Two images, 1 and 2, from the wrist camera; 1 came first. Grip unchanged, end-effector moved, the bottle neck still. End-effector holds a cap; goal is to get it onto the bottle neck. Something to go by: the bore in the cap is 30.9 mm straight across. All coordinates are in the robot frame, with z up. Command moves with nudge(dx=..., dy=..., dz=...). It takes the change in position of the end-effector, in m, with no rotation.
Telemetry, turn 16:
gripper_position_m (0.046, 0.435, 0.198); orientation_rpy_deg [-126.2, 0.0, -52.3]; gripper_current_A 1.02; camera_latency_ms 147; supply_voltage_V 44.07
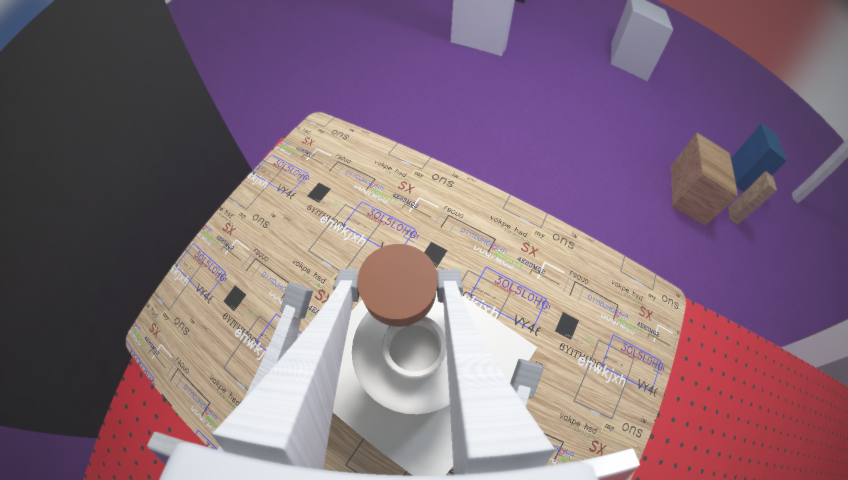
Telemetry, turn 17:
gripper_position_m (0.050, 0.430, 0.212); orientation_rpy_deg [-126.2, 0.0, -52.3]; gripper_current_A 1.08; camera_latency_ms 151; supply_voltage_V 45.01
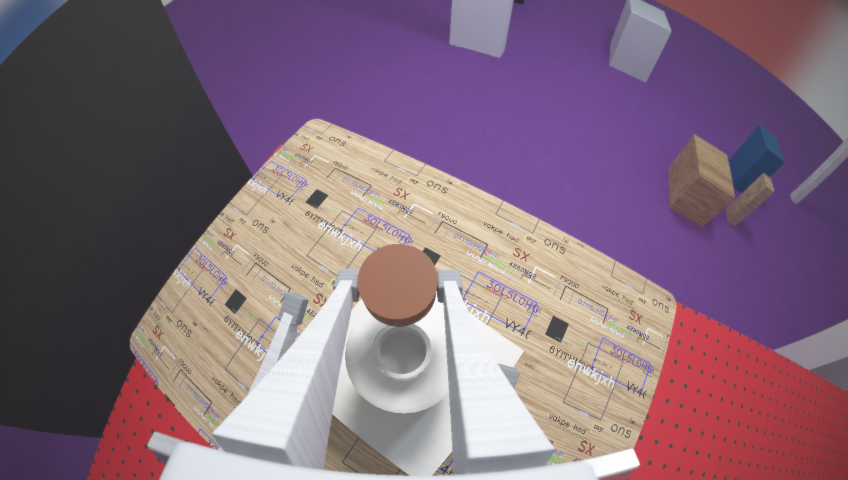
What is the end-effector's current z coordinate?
0.212

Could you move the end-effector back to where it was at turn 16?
nudge(dx=-0.004, dy=0.005, dz=-0.014)

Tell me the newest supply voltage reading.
45.01 V
